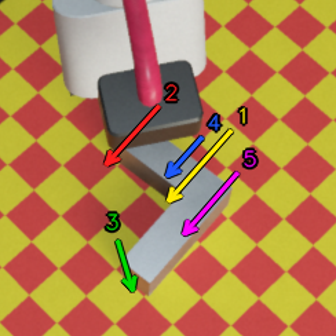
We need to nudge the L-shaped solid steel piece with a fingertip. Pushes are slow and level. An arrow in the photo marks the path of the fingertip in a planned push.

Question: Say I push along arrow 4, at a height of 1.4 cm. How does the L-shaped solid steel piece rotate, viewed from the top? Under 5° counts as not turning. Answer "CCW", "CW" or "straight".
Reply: CCW
